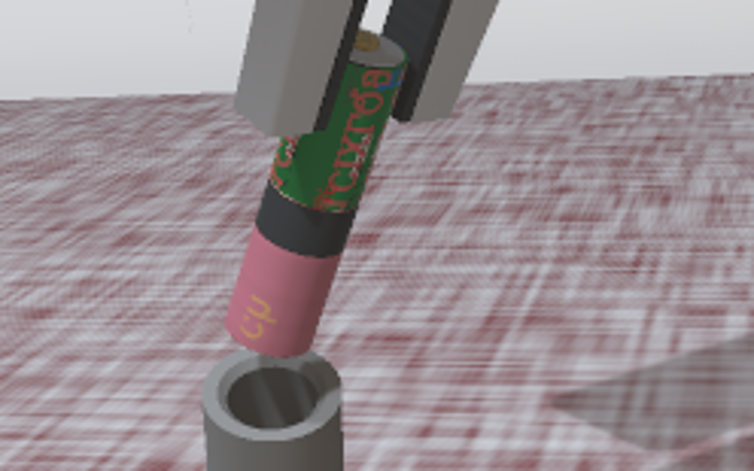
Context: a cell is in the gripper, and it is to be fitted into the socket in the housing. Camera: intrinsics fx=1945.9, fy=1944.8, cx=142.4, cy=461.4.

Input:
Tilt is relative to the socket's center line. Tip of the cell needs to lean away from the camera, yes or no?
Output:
Yes
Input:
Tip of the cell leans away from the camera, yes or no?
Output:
No
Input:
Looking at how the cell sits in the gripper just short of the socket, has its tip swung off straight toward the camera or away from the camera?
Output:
Its tip has swung 11° toward the camera.
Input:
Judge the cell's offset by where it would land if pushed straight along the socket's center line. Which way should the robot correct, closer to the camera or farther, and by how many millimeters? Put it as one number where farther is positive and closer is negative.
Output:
-1.6 mm
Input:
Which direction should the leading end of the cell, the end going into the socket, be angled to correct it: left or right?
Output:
right
